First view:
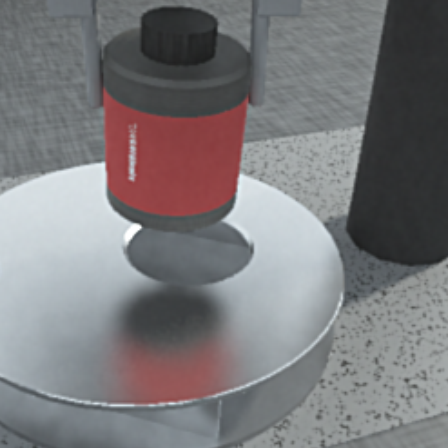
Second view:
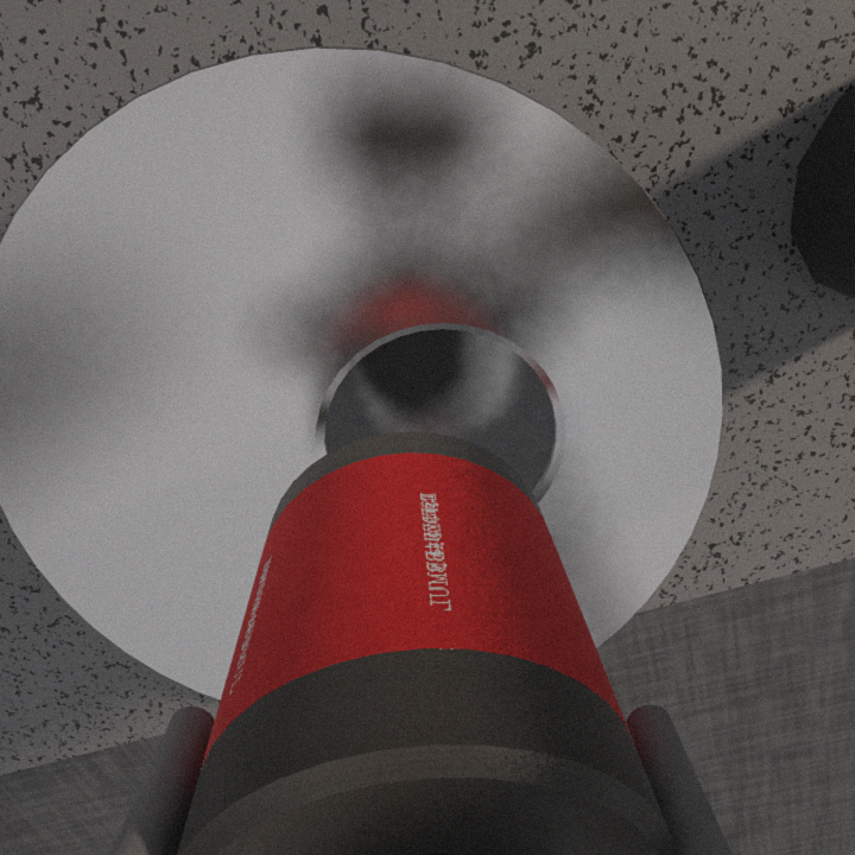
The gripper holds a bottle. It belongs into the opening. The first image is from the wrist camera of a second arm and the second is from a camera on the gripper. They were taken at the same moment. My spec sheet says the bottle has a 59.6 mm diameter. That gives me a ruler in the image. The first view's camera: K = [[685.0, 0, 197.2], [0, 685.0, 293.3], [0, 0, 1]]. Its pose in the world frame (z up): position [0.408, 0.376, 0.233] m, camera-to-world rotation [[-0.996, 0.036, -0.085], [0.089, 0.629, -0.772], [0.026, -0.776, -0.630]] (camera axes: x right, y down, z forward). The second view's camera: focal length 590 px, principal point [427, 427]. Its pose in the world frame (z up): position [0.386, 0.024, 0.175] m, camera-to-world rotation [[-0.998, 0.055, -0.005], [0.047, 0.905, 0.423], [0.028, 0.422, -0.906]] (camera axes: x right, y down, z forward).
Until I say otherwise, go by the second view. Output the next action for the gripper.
Swing the bottle's rear end 3° to the near side, pivoting on its leading end. Shift the bottle 9.1 mm right and 7.9 mm to the near side. Then slide it straight in.
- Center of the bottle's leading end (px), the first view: [171, 196]
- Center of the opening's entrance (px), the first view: [188, 245]
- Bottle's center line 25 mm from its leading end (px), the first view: [173, 148]
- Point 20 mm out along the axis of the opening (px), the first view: [189, 211]
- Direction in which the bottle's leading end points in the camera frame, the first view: [-0.06, 0.75, 0.66]
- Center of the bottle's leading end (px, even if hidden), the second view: [408, 547]
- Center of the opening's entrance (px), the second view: [441, 445]
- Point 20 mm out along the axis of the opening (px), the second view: [445, 483]
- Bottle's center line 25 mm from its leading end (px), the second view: [413, 635]
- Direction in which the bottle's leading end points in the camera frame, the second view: [-0.06, -0.46, 0.89]
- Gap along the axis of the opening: 33.0 mm
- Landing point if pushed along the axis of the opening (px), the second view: [408, 473]
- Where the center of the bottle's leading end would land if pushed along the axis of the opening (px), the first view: [171, 254]
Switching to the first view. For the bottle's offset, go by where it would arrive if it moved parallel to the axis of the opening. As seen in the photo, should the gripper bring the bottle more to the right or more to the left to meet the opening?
It should bring it more to the right.
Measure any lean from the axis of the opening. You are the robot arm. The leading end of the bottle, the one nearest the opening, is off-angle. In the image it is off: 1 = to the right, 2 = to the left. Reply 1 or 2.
2
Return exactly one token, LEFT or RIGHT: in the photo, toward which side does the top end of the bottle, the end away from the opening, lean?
RIGHT
